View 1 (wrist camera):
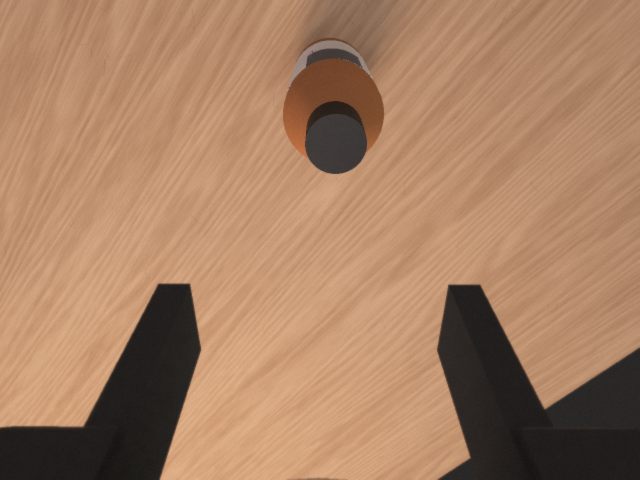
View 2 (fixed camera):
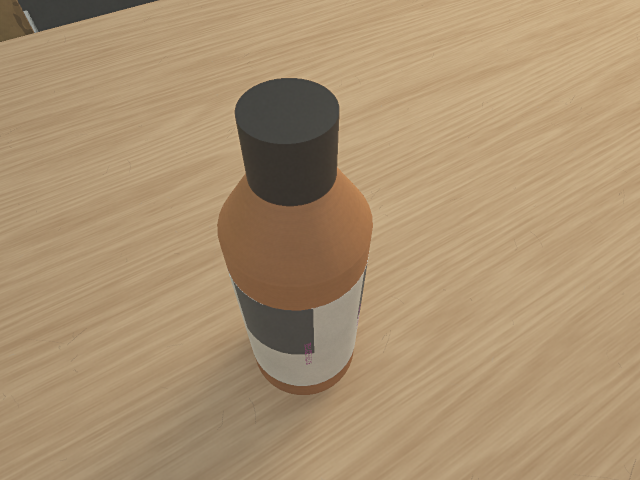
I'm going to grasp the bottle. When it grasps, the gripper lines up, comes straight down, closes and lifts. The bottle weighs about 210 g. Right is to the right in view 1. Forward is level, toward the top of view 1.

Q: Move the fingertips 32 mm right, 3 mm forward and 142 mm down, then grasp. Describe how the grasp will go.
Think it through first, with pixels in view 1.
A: Open fingertips: (330, 125) and (442, 125)
Their height above the table: 136 mm
Way in: a finger hits the bottle at (330, 118).
Answer: A finger hits the bottle on the way in.

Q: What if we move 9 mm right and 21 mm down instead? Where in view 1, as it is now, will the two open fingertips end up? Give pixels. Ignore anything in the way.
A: (250, 265) and (458, 265)

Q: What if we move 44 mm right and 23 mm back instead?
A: (383, 389) and (604, 390)
